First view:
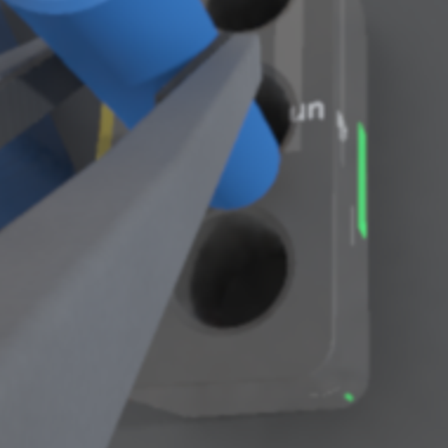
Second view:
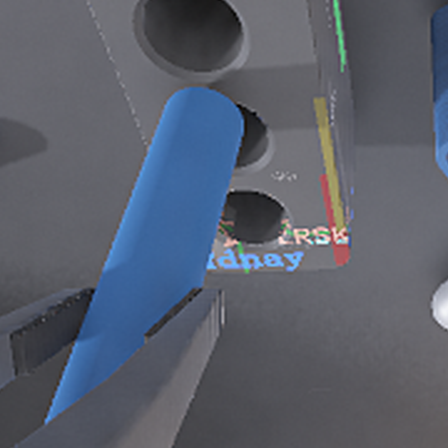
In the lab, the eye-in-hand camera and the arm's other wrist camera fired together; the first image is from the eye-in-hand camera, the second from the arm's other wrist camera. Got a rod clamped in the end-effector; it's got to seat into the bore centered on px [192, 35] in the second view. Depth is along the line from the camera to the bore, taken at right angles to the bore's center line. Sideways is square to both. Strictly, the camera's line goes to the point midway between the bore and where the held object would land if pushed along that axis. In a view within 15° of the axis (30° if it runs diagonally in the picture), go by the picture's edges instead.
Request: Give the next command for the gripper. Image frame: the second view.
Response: Swing the rod's back end 3° right, pivoting on its tip. Shift the rod 7 mm left and 18 mm closer to the camera. Then guide it straight in.
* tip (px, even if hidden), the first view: (231,163)
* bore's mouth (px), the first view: (227,267)
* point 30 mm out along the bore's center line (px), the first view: (185,228)
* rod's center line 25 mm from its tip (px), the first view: (204,125)
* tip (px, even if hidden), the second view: (205,117)
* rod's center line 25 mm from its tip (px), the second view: (182,188)
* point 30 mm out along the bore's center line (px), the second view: (168,124)
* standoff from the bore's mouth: 5 mm
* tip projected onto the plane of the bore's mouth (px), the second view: (208,103)
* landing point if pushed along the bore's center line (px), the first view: (237,171)
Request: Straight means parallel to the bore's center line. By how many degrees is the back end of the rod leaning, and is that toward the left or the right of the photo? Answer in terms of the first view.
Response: 2°, toward the right.
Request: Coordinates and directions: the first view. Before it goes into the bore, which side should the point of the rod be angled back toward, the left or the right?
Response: It should be angled back toward the right.
